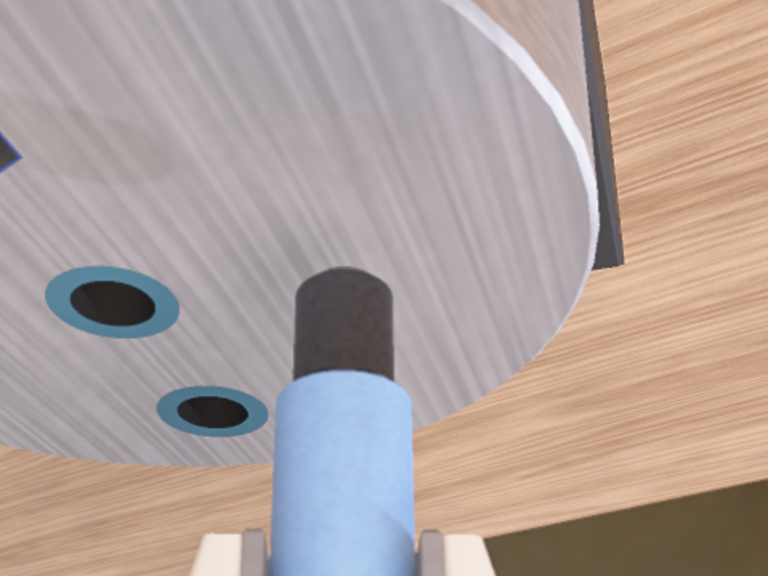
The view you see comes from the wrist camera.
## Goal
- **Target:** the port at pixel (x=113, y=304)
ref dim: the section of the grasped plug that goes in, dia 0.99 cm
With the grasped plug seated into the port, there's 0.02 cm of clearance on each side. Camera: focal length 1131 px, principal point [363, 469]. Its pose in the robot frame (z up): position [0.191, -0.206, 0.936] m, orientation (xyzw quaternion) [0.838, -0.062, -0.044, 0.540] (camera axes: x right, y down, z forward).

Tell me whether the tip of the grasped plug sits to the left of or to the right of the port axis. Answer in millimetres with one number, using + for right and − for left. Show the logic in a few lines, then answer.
Tip at [344, 287], port at [113, 304]
Gap along the axis ≈ 10.1 mm
Pushed straight in, it lands at [345, 205]
Its miss has a component of 224.2 px right
Scale that way ≈ 8.94 px/mm
Offset = 224.2 / 8.94 = 25.1 mm
Answer: 25.1
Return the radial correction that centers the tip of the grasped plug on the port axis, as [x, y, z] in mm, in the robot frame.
[-30.9, -14.6, 0.0]
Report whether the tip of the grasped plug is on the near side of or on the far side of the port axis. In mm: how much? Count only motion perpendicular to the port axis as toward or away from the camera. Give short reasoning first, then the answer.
Tip at [344, 287], port at [113, 304]
Gap along the axis ≈ 10.1 mm
Pushed straight in, it lands at [345, 205]
Its miss has a component of 118.8 px to the near side
Scale that way ≈ 5.11 px/mm
Offset = 118.8 / 5.11 = 23.2 mm
Answer: Near side, 23.2 mm
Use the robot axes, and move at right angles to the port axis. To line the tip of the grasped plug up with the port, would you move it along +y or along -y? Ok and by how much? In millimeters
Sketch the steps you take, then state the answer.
Move right ≈ -25.1 mm, along [0.95, -0.30, 0.00]
Move to the far side ≈ 23.2 mm, along [-0.30, -0.95, 0.00]
y: -25.1 × -0.3 + 23.2 × -0.95 = -14.5 mm
Answer: -y, 14.5 mm
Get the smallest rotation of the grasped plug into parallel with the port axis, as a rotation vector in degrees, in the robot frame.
[2, -1, 0]
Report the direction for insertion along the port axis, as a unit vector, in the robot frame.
[0.00, 0.00, -1.00]
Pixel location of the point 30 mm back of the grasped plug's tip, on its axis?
[342, 562]
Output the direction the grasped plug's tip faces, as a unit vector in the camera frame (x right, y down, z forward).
[0.00, -0.89, 0.45]
